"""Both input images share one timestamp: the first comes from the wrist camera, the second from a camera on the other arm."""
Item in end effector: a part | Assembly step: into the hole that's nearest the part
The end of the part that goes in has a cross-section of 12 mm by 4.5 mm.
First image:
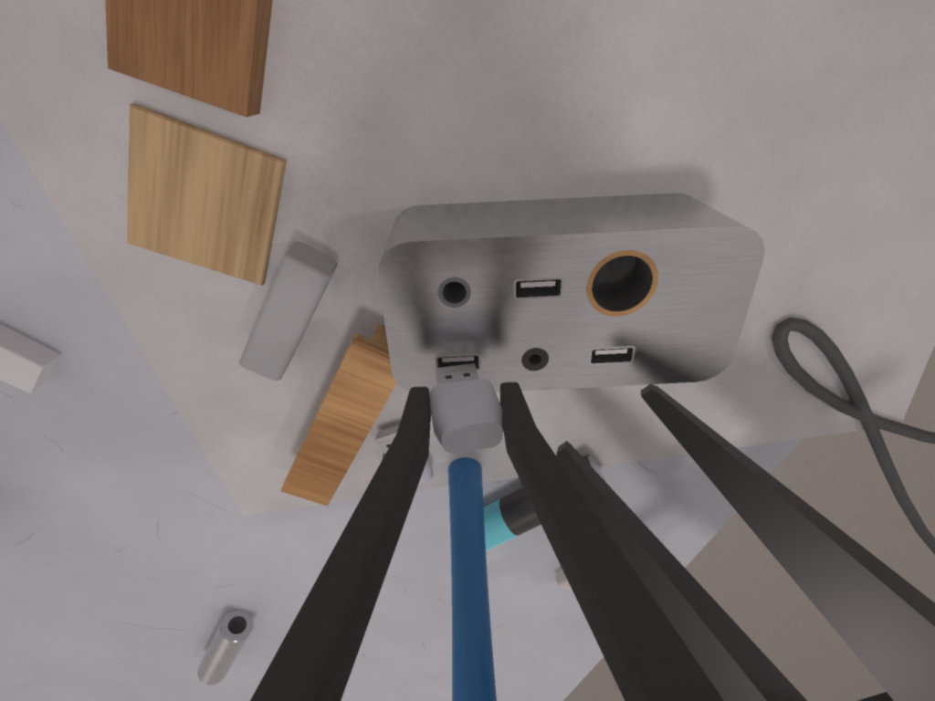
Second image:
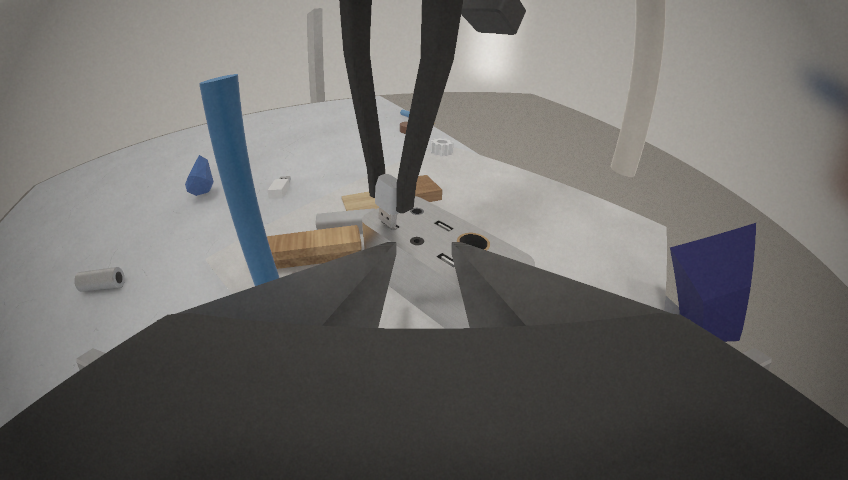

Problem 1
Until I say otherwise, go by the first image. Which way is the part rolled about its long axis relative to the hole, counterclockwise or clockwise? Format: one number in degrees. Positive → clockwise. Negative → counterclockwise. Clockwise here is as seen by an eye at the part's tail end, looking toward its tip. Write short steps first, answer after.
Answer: Across its tip, its midline runs from [435, 374] to [474, 369]
Matched to the hole, that would run from [435, 374] to [474, 369]
So it's rolled about 0°
So: 0
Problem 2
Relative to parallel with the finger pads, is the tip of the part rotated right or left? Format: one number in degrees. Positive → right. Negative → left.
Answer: -7
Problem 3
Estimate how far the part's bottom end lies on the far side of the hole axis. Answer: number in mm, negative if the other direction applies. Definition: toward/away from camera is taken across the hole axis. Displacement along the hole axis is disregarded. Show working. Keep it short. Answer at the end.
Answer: The first image: tip at [455, 371], hole at [458, 363]
The second image: tip at [387, 222], hole at [390, 224]
Let g be the gap along the axis, d the offset away from the first image's camera, and s the offset to the right in the first image
s ≈ -1.0 mm
In the first image it looks 2.5 mm out along the axis: 0.54 g + 0.84 d + 0.01 s = 2.5
In the second image it looks 1.4 mm out along the axis: 0.83 g - 0.35 d - 0.43 s = 1.4
Solving: g = 1.9 mm, d = 1.8 mm
So: 1.8
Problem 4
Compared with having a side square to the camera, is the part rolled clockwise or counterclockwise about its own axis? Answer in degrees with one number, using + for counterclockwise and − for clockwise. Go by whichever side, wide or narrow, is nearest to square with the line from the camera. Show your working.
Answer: Across its tip, its midline runs from [435, 374] to [474, 369]
Square to the camera, that would run from [436, 376] to [474, 366]
So it's rolled about 9° clockwise
So: -9
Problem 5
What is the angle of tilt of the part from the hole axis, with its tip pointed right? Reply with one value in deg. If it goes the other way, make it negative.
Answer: -8
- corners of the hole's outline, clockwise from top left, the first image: [437, 357], [478, 355], [479, 369], [438, 371]
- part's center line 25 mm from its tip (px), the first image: [469, 424]
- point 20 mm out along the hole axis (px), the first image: [459, 403]
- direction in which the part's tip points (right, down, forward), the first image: [-0.16, -0.51, 0.84]
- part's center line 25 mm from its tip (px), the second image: [390, 188]
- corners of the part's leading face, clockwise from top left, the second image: [378, 218], [383, 215], [396, 225], [390, 228]
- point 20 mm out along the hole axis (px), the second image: [389, 196]
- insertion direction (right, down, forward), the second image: [-0.05, 0.81, 0.59]
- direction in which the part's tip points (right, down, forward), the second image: [-0.13, 0.74, 0.66]
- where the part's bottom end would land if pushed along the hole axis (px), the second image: [387, 224]
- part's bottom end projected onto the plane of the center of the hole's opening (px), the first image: [455, 368]
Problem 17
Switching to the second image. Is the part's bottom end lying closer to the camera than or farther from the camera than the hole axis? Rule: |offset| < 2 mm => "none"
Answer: none
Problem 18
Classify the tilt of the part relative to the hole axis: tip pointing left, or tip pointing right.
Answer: left
